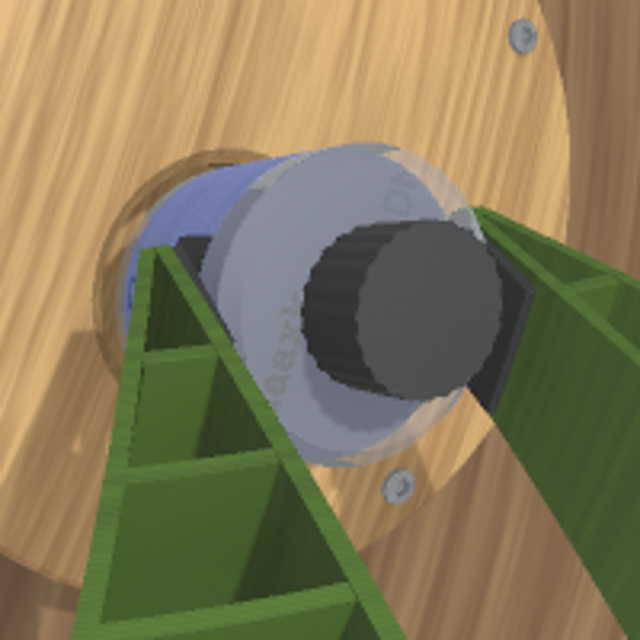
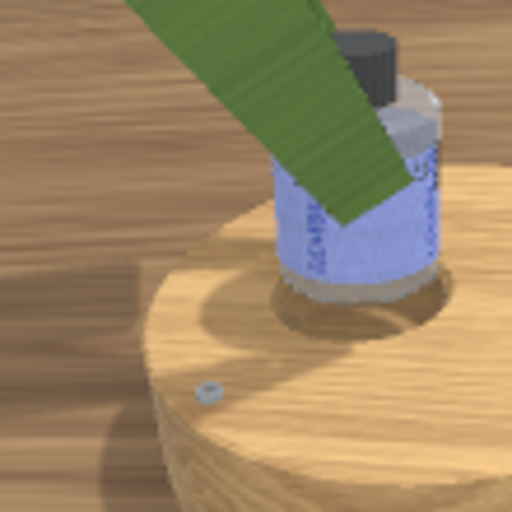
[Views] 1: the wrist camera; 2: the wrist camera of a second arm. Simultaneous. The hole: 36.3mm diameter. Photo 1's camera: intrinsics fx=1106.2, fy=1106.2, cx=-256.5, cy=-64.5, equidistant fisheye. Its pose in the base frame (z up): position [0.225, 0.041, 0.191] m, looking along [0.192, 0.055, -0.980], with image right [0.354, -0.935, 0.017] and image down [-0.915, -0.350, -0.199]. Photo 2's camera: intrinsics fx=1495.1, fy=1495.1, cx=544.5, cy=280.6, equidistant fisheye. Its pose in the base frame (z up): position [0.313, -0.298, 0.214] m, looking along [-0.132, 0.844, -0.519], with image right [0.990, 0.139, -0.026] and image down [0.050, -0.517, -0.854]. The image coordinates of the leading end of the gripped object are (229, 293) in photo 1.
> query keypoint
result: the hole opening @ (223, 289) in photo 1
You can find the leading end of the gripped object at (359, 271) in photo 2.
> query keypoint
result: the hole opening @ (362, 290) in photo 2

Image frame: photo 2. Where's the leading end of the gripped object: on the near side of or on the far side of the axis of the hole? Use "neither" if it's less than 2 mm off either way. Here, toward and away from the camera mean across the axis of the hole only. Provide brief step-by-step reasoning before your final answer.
Photo 2: leading end at (359, 271), hole at (362, 290)
Photo 1: leading end at (229, 293), hole at (223, 289)
Let g be the gap along the axis, d the offset away from photo 2's camera, and s the offset to the right in photo 2
s ≈ -0.1 mm
In photo 2 it looks 4.2 mm out along the axis: 0.86 g + 0.52 d = 4.2
In photo 1 it looks 0.9 mm out along the axis: 0.45 g - 0.87 d - 0.2 s = 0.9
Solving: g = 4.2 mm, d = 1.2 mm
So: neither

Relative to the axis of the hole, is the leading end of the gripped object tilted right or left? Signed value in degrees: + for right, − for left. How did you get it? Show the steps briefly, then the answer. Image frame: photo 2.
Leading end at (359, 271)
50 mm back along its center line: (354, 52)
If it were straight, that would be at (338, 58)
The difference has a component of 15.8 px right
At about 4.94 px/mm, that's 15.8 / 4.94 = 3.2 mm
Its tail end leans asin(3.2 / 50) = 4° that way, so its leading end points left
So: -4

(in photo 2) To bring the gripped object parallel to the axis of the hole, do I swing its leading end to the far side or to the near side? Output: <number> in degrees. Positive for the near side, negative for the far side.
-3
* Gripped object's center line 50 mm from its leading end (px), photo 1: (421, 310)
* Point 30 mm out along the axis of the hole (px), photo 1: (330, 313)
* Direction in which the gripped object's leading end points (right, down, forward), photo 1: [0.04, 0.26, 0.96]
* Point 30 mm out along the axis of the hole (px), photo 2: (349, 167)
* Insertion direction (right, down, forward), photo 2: [0.03, 0.85, 0.52]
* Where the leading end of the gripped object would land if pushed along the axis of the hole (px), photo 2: (361, 288)
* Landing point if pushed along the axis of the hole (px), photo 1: (216, 290)

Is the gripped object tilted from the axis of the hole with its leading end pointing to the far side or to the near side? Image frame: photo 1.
Far side

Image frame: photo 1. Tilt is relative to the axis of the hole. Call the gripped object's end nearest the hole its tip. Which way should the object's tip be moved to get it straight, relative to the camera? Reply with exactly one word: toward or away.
toward
